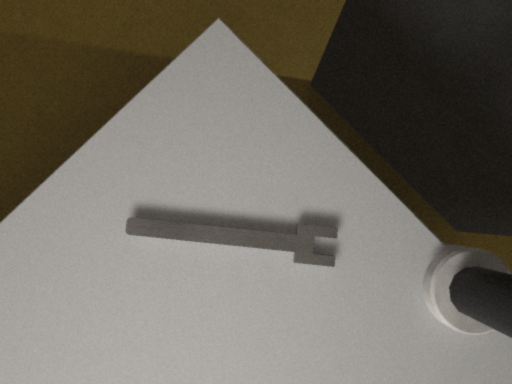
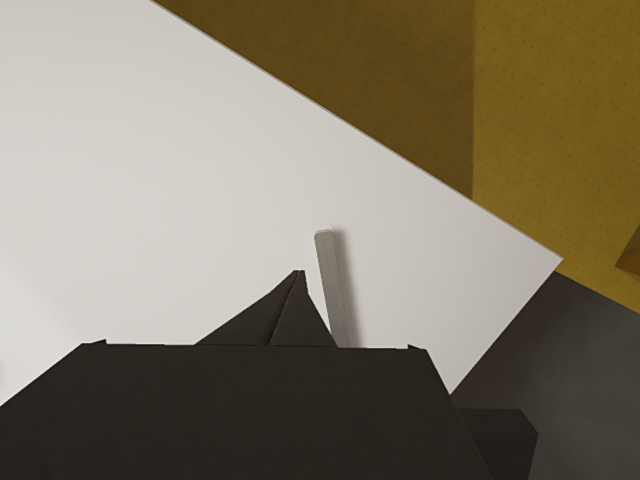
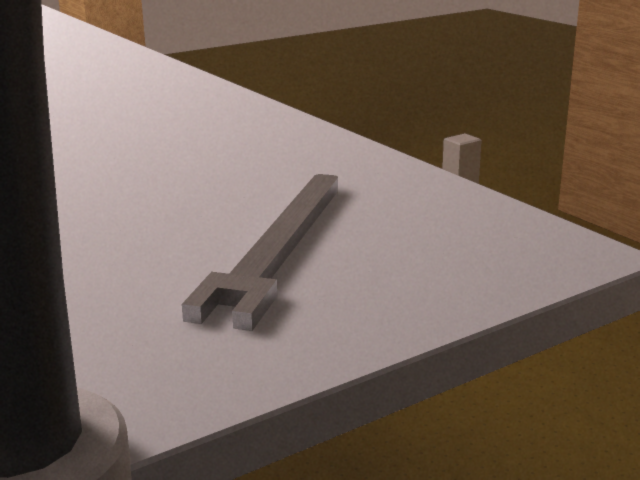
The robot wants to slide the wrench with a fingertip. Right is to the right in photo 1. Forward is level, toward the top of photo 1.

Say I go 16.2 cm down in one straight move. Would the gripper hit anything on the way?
No.
